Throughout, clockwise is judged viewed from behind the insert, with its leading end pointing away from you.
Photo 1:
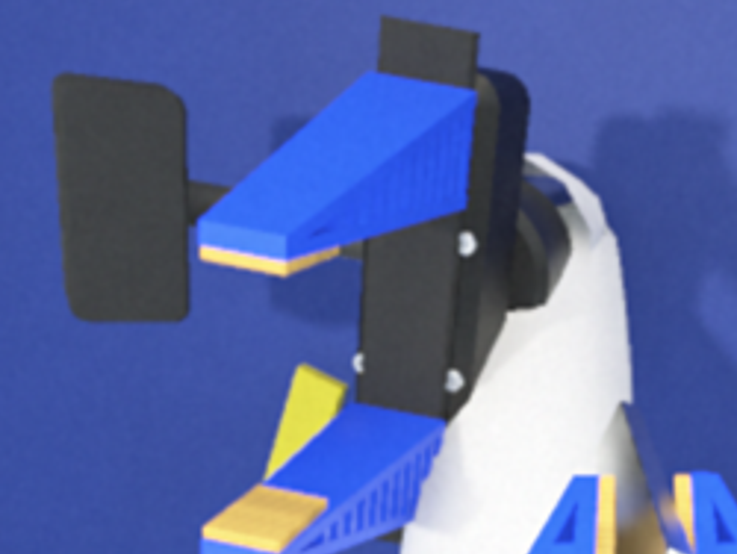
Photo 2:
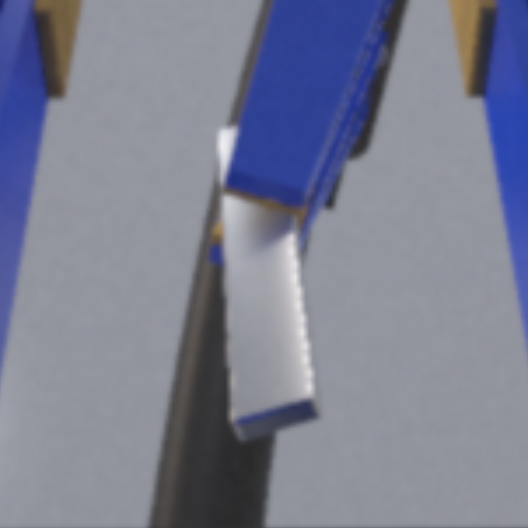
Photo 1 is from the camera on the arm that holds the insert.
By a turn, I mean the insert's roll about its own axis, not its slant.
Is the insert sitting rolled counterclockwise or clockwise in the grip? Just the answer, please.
Clockwise
